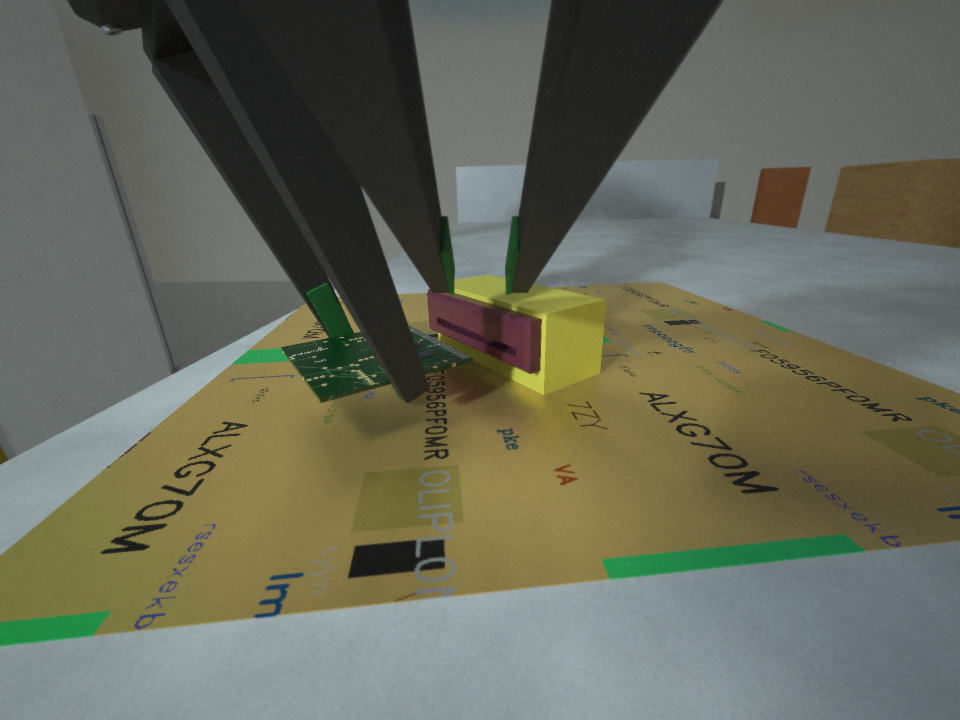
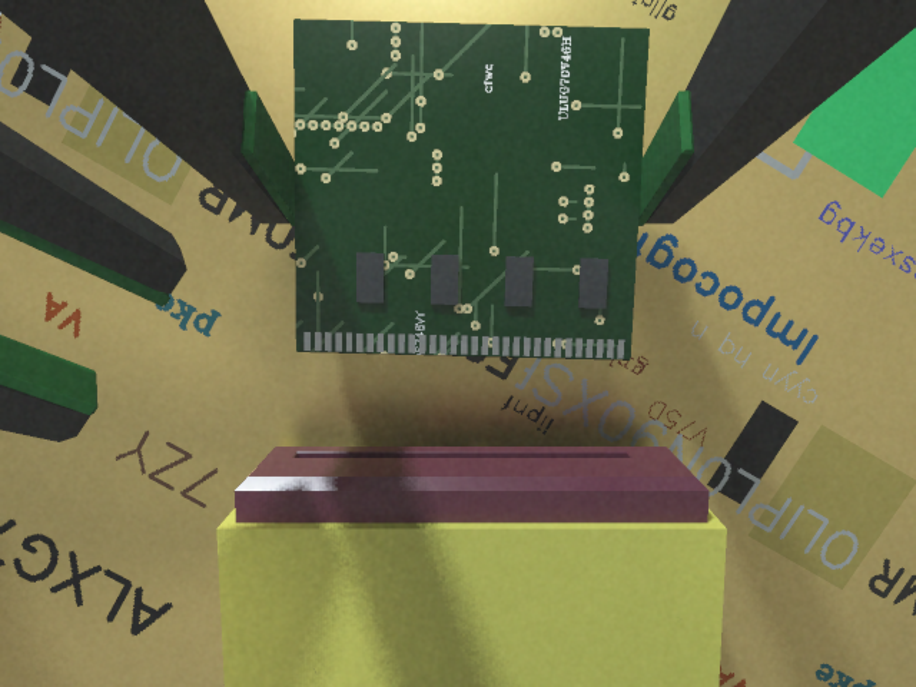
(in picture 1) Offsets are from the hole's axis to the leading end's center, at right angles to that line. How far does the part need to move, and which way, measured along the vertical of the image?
1.8 mm toward the bottom
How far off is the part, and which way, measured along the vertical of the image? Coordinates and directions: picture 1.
1.8 mm toward the top
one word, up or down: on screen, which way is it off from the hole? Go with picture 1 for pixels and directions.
up
